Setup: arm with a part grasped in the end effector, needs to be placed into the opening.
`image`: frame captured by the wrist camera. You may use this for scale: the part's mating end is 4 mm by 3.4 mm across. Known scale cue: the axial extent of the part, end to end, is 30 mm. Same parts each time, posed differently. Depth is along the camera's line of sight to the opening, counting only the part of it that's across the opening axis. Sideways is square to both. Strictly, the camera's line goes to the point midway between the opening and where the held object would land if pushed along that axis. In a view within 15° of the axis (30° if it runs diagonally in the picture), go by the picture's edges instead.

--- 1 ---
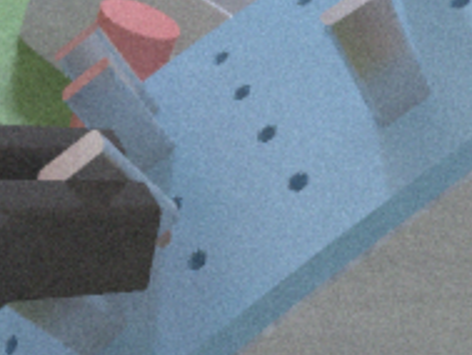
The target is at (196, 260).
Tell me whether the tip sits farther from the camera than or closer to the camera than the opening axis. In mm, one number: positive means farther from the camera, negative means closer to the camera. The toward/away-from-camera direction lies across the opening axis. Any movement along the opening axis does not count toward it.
0
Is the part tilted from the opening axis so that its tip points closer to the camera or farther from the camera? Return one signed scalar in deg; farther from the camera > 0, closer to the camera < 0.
15
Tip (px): (163, 238)
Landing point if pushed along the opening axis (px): (191, 264)
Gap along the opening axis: 9 mm

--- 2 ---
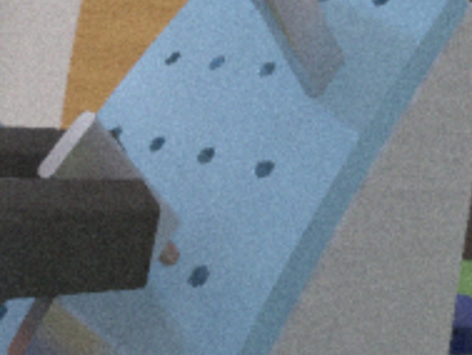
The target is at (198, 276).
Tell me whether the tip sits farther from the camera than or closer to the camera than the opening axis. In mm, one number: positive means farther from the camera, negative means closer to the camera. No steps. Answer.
1
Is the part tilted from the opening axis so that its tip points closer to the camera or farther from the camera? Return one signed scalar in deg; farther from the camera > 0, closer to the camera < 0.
1
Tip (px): (171, 257)
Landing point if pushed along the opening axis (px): (192, 277)
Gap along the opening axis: 7 mm

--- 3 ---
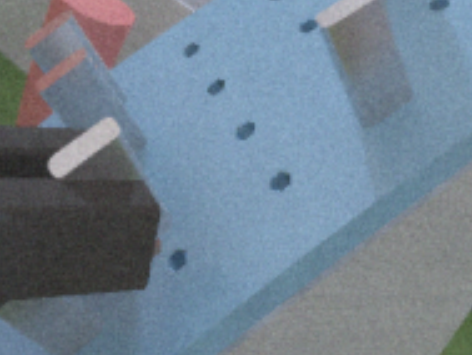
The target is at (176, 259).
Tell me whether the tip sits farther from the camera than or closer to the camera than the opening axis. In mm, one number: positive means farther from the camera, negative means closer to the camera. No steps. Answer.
0
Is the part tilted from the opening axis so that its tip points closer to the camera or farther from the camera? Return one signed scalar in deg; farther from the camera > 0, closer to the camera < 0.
10
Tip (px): (153, 248)
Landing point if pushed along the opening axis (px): (169, 265)
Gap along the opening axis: 6 mm

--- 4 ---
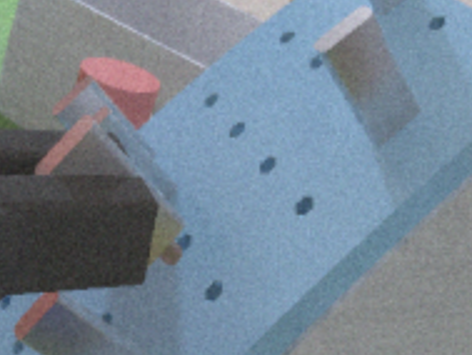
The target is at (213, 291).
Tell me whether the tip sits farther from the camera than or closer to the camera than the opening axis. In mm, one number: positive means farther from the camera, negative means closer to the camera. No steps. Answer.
-4
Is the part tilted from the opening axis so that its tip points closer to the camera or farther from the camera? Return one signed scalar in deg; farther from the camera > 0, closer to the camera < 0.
2
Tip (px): (174, 256)
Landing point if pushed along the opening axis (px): (224, 301)
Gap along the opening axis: 16 mm

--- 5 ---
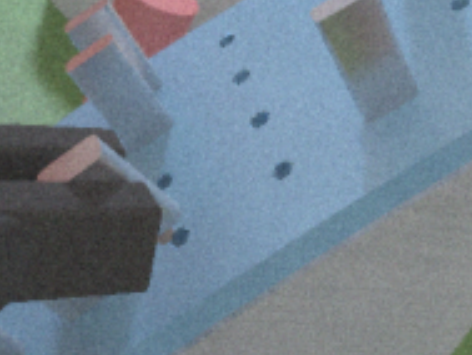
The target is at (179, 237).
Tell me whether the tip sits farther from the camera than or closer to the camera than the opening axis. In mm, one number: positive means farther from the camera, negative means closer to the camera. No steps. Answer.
-7
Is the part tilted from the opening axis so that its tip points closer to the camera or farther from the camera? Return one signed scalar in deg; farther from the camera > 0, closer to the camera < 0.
16
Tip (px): (164, 235)
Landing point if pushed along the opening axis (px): (191, 261)
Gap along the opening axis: 9 mm

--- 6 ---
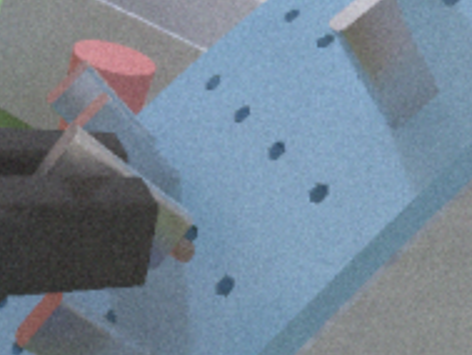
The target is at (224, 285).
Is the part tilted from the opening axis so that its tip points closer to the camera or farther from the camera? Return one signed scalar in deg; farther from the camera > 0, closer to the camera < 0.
-7
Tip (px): (188, 253)
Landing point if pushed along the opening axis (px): (224, 284)
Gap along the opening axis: 11 mm

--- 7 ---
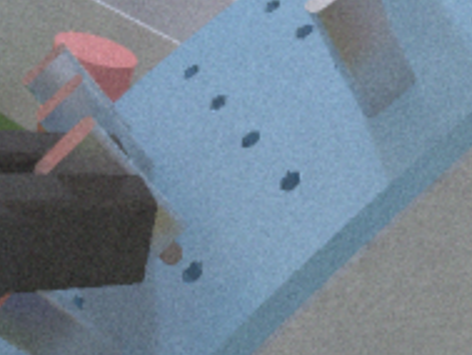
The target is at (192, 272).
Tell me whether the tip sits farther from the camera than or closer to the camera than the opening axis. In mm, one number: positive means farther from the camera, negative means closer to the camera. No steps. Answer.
0
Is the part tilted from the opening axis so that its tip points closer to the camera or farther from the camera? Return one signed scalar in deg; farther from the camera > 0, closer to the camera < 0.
0
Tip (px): (174, 256)
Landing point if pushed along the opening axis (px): (192, 272)
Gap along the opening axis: 6 mm

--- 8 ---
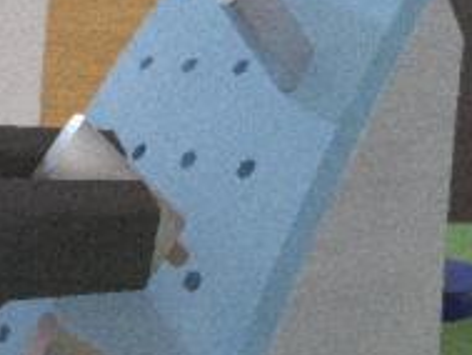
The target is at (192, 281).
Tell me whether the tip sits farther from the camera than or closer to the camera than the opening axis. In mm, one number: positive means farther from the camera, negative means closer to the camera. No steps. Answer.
-4
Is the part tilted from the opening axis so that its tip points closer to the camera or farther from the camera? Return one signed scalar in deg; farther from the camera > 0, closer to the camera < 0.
-8
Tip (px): (182, 258)
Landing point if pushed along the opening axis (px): (211, 281)
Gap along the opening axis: 9 mm
